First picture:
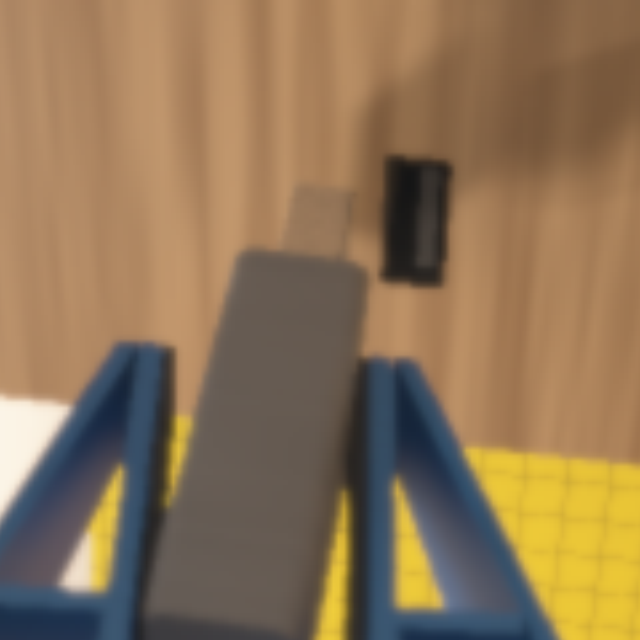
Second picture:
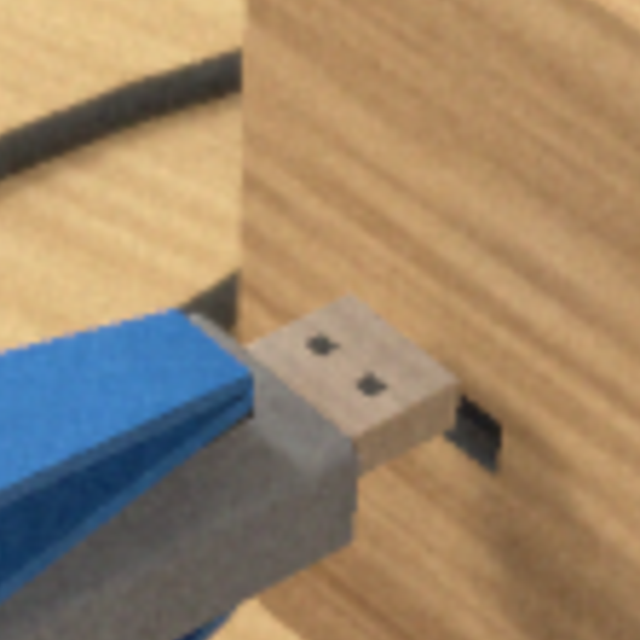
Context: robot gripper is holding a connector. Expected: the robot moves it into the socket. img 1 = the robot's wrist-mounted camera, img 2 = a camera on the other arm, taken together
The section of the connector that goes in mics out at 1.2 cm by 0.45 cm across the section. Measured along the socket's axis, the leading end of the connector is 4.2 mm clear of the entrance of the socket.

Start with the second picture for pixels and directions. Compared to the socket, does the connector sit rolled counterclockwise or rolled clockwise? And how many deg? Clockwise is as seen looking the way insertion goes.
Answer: clockwise, 3 deg
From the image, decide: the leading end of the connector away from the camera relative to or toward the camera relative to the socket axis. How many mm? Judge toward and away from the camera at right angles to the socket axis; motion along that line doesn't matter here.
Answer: toward, 5.2 mm
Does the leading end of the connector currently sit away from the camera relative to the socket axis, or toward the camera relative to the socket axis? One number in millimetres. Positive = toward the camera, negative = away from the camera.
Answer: 5.2
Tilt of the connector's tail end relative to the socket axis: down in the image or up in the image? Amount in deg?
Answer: 0 deg
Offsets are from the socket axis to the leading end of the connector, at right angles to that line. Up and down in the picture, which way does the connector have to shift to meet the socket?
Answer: Down
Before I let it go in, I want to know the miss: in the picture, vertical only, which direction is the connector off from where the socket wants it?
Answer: Up
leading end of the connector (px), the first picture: (320, 246)
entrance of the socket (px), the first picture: (415, 223)
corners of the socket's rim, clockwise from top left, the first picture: (384, 154), (453, 160), (444, 290), (379, 283)
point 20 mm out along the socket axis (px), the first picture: (384, 397)
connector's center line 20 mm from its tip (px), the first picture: (280, 426)
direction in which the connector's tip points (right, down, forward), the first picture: [0.13, -0.71, 0.69]
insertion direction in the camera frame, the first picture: [0.14, -0.70, 0.70]
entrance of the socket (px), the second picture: (441, 407)
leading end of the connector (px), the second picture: (404, 358)
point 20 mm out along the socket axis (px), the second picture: (231, 520)
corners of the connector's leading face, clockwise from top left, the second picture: (351, 290), (462, 379), (457, 427), (347, 338)
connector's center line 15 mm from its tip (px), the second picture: (243, 442)
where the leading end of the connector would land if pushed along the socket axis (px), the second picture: (447, 335)
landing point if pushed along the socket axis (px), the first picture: (327, 212)
